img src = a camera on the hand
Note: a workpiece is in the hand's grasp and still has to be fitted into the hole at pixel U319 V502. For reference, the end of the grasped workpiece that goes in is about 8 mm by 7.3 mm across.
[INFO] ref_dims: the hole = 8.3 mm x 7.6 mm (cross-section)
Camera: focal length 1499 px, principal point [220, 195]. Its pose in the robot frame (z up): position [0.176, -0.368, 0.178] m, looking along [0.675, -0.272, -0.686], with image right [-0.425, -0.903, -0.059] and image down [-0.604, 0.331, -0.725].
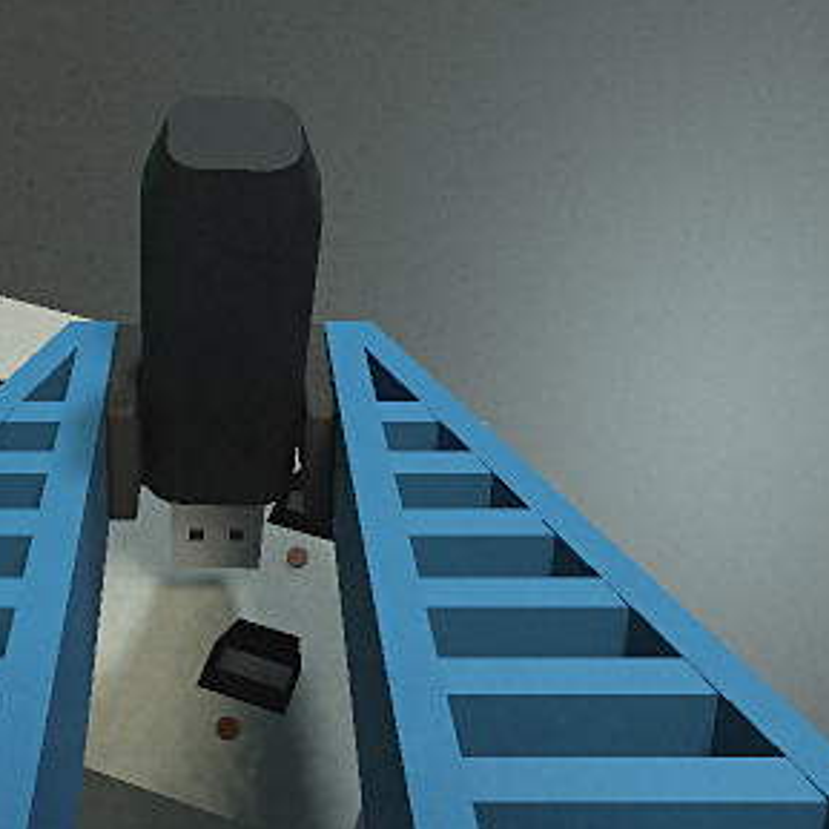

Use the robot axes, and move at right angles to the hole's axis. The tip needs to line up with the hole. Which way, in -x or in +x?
+x
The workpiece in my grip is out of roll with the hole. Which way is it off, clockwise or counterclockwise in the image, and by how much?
Counterclockwise, by 21°.
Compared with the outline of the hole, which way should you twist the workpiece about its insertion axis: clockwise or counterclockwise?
Twist it clockwise.
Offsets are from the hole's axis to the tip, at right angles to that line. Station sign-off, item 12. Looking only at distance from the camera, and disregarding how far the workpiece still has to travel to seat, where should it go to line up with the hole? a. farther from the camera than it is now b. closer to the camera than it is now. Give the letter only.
a
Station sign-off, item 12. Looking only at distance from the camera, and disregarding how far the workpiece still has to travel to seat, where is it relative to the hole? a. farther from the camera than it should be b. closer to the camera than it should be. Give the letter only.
b
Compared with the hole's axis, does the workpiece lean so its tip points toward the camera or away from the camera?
away
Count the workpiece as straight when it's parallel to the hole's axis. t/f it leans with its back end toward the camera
true
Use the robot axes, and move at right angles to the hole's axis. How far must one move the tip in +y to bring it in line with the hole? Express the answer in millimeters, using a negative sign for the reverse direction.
-11.8
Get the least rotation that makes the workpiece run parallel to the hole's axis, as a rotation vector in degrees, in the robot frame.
[-4, 4, 0]
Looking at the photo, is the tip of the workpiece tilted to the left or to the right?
To the left.
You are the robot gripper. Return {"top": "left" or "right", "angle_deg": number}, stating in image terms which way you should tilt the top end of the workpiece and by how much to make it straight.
{"top": "left", "angle_deg": 5}
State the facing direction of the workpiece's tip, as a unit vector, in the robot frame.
[0.06, 0.07, -1.00]
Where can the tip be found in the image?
[214, 534]
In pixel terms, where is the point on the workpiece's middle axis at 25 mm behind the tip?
[223, 363]
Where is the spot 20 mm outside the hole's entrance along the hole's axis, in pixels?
[316, 369]
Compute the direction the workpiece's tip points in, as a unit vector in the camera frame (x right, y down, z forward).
[-0.03, 0.71, 0.71]
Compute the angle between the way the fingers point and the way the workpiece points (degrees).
66°
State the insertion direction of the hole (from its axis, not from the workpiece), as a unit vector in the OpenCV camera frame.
[0.06, 0.73, 0.69]
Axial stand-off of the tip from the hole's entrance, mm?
5.5 mm
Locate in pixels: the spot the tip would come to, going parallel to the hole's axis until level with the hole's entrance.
[218, 567]
